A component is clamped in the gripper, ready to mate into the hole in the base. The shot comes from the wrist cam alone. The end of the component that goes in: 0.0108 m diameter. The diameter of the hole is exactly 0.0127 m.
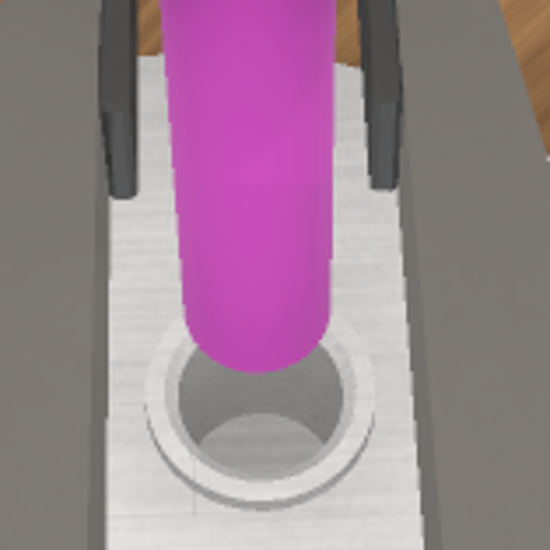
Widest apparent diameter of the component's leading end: 134 px
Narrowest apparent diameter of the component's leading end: 119 px
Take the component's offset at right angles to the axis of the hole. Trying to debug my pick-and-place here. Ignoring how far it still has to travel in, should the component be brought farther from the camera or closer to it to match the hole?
Closer
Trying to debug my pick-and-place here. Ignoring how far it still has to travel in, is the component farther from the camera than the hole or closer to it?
Farther
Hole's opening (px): (260, 389)
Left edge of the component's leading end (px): (190, 309)
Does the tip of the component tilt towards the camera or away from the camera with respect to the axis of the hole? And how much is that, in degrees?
3 degrees towards
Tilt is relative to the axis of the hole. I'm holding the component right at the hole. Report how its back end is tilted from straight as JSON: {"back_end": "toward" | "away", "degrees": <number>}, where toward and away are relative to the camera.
{"back_end": "away", "degrees": 3}
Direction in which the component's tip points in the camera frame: [0.03, 0.66, 0.75]
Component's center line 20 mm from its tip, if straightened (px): (255, 171)
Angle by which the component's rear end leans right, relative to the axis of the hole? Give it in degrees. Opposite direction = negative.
0
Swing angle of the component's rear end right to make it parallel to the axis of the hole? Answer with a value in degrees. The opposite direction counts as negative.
0
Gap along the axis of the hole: 10.8 mm
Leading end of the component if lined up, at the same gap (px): (259, 325)
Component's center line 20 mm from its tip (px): (252, 159)
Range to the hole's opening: 18.9 cm
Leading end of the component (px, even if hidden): (257, 308)
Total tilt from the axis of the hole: 3 degrees
